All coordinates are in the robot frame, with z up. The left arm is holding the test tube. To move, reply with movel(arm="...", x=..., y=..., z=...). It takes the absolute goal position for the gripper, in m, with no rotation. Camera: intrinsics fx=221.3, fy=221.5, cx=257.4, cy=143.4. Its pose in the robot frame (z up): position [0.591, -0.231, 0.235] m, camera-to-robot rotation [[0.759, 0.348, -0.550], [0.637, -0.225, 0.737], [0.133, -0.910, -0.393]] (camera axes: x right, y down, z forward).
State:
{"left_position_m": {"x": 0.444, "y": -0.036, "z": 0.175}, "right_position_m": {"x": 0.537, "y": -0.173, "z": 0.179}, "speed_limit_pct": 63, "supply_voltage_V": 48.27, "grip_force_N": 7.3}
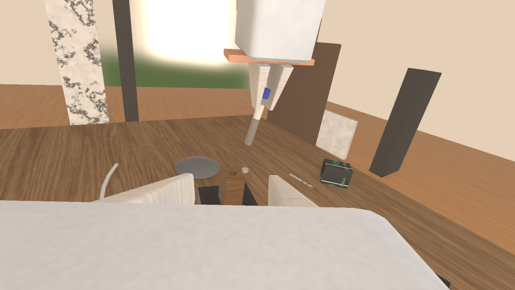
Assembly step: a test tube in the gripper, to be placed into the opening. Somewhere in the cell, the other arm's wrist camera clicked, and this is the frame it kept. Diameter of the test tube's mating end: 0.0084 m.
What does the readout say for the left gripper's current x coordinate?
0.444 m
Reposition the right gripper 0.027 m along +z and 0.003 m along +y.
movel(arm="right", x=0.537, y=-0.170, z=0.206)
